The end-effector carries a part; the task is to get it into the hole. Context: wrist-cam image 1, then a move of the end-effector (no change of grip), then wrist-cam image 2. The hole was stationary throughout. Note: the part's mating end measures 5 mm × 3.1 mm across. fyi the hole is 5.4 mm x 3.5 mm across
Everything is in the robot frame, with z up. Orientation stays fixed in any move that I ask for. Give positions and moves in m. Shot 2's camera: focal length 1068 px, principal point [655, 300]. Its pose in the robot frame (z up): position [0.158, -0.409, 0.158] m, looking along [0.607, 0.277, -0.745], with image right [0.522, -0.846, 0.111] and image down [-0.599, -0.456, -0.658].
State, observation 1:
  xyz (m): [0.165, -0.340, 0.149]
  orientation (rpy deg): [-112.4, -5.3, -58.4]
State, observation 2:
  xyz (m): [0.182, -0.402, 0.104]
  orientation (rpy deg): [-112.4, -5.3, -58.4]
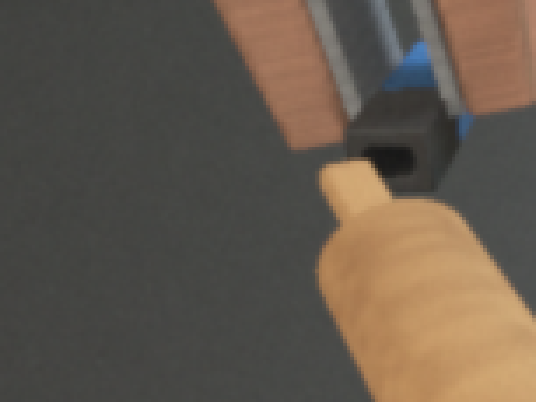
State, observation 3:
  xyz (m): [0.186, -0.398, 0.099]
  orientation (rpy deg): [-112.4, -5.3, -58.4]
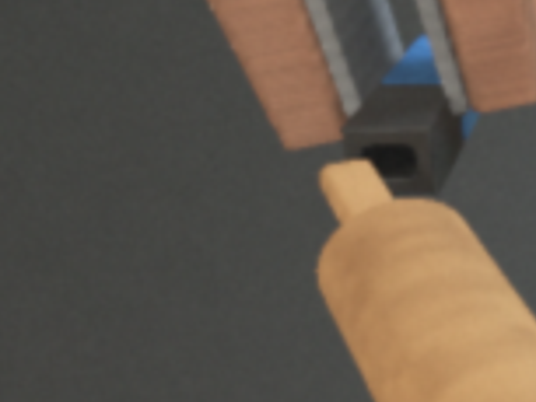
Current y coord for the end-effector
-0.398
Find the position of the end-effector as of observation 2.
[0.182, -0.402, 0.104]
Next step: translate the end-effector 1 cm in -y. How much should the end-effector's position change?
[0.000, -0.010, 0.000]
